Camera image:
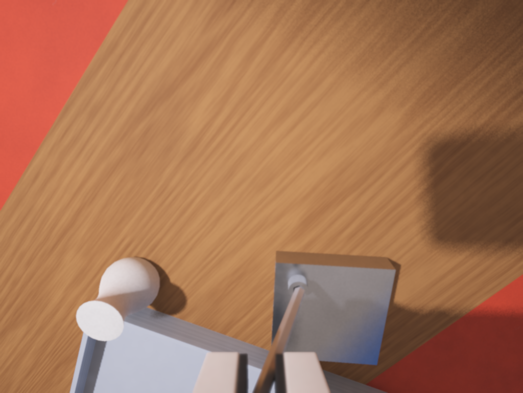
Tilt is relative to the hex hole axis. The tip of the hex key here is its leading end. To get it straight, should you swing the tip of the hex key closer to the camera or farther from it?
closer
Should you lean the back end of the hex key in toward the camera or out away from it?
away
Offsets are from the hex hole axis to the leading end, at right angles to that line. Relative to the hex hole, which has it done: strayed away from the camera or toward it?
toward
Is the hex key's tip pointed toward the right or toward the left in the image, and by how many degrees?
Toward the right, 16°
